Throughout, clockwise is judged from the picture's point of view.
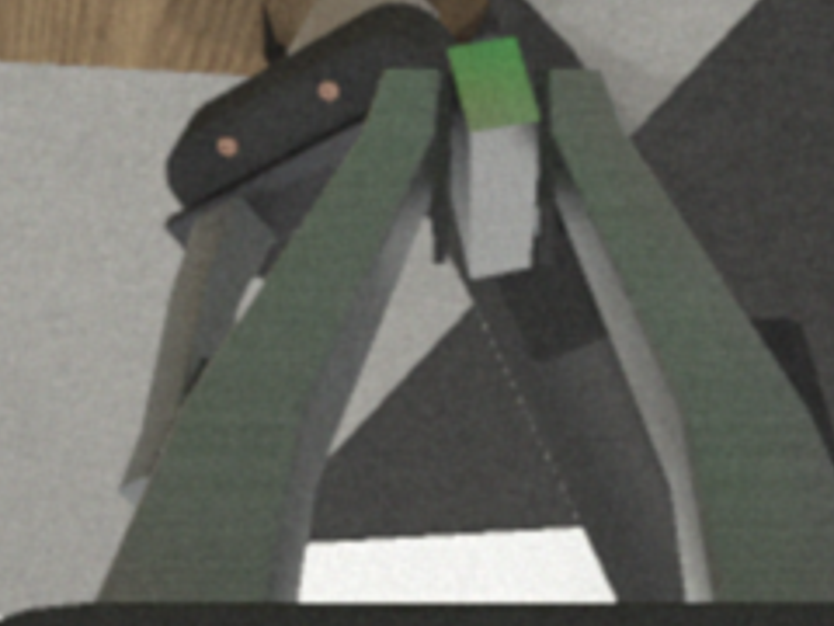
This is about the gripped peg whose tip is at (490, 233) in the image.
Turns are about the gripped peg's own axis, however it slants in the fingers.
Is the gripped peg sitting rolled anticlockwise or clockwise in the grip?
anticlockwise
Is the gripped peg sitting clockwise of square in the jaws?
no
